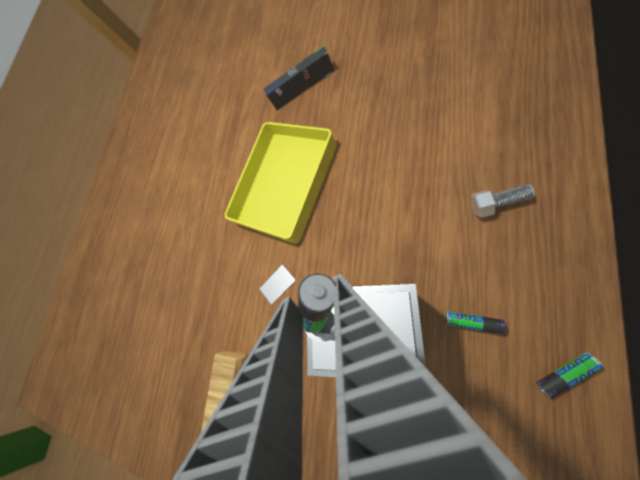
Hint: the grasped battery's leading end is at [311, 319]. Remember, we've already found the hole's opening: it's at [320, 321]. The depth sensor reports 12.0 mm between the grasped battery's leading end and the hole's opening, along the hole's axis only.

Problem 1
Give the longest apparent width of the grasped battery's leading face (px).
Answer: 28 px
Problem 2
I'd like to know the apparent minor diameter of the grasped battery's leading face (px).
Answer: 27 px
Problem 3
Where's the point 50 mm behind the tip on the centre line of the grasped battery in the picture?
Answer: [318, 292]
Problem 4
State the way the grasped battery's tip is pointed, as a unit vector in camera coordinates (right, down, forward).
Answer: [-0.06, 0.46, 0.89]
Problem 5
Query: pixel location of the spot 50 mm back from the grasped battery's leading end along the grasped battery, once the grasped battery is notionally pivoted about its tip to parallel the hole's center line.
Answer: [259, 324]
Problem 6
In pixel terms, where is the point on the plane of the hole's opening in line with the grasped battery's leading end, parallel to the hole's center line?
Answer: [319, 318]
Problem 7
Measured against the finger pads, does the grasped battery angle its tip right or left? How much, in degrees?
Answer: left, 27 degrees
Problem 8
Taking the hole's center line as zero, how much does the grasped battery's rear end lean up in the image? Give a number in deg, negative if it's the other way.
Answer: 10
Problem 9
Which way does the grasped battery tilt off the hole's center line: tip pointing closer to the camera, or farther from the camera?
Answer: farther
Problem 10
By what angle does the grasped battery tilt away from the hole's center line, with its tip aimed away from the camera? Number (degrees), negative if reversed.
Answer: 25
